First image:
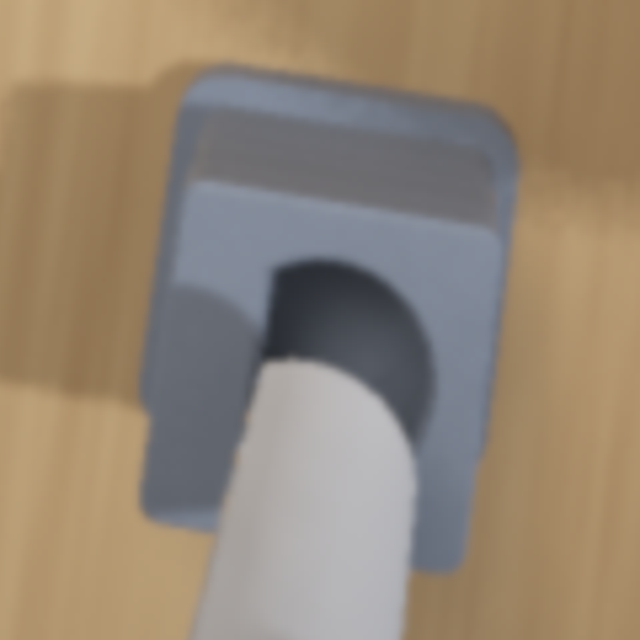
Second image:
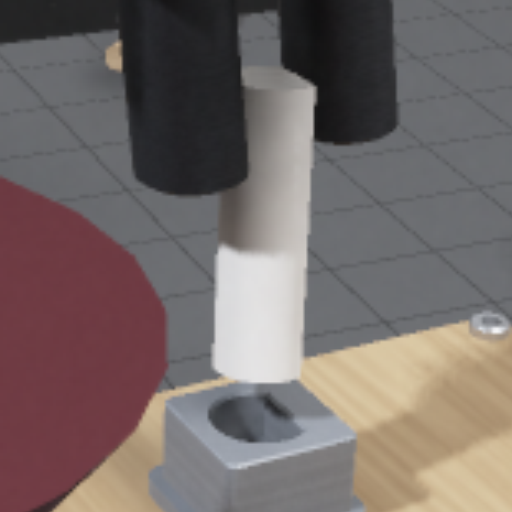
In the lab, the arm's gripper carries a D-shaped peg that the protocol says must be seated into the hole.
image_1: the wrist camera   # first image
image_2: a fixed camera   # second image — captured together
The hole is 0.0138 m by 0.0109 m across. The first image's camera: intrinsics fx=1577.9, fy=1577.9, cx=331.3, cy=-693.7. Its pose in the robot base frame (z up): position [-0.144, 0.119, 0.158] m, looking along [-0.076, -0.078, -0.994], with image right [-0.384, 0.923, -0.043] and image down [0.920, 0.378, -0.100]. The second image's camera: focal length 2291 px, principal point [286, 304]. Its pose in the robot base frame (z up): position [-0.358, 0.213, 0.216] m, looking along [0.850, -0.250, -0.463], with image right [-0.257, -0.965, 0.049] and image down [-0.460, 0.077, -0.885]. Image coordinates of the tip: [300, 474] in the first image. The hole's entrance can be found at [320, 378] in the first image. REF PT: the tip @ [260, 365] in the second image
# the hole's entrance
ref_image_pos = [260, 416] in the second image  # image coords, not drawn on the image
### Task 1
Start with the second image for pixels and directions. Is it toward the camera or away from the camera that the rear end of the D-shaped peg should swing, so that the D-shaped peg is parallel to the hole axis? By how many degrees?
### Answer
8 deg toward

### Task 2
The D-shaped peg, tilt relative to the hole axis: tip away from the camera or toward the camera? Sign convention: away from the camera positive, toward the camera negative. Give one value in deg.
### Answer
-8

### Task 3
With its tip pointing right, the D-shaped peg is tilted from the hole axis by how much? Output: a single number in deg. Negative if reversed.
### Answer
0

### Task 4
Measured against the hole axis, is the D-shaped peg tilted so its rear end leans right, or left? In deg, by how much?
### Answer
0 deg

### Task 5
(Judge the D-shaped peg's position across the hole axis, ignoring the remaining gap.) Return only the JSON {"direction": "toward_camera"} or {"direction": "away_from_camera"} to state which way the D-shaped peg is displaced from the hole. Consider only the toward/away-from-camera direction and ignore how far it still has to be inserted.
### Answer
{"direction": "away_from_camera"}

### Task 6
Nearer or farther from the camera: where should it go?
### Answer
nearer

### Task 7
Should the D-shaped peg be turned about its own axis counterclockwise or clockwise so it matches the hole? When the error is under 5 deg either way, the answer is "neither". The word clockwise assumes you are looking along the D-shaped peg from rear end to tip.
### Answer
counterclockwise

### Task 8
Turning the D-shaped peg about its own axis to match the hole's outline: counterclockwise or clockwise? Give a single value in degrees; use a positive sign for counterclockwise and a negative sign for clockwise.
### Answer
9

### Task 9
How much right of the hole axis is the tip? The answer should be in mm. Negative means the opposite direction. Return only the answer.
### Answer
-0.2
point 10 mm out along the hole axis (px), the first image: [311, 479]
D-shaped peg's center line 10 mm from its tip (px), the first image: [272, 618]
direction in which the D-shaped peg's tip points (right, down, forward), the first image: [0.13, -0.02, 0.99]
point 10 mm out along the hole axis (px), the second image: [263, 354]
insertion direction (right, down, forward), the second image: [-0.05, 0.88, 0.46]
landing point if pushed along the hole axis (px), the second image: [258, 410]
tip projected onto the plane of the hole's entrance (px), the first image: [307, 401]
